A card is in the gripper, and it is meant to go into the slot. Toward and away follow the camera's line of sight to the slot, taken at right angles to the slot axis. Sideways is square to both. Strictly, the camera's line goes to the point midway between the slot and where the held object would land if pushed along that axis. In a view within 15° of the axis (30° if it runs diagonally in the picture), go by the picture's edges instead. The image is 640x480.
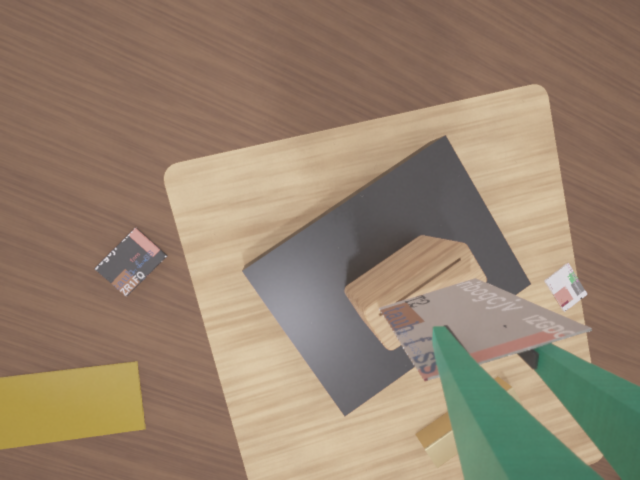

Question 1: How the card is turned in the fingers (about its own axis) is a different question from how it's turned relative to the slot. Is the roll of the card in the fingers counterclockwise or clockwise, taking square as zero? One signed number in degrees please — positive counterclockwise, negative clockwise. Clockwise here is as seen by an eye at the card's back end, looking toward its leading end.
17

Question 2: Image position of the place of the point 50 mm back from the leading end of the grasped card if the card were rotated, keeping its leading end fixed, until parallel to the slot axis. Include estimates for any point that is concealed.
[477, 321]

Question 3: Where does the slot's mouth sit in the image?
[420, 286]

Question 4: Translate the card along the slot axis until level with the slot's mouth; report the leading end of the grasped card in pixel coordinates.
[423, 291]

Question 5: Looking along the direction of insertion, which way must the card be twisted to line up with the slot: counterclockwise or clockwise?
counterclockwise

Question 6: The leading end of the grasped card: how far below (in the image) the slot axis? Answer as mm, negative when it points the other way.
2

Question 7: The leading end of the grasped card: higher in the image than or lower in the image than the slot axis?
lower

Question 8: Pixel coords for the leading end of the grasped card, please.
[427, 293]

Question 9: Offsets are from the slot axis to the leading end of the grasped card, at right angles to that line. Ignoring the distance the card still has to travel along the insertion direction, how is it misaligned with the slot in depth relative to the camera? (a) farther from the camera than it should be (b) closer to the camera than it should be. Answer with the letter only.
a

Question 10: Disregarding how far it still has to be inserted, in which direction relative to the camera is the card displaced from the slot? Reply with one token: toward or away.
away

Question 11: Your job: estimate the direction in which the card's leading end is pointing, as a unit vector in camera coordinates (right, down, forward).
[-0.01, -0.08, 1.00]

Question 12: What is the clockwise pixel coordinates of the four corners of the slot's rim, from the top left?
[379, 313], [459, 257], [460, 260], [380, 316]

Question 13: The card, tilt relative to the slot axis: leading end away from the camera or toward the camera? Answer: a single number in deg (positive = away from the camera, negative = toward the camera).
6

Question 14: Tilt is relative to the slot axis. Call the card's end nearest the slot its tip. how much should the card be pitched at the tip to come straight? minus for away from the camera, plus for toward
+6°

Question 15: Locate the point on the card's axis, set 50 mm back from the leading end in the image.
[463, 321]

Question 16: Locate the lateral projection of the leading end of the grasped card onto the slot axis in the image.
[423, 288]
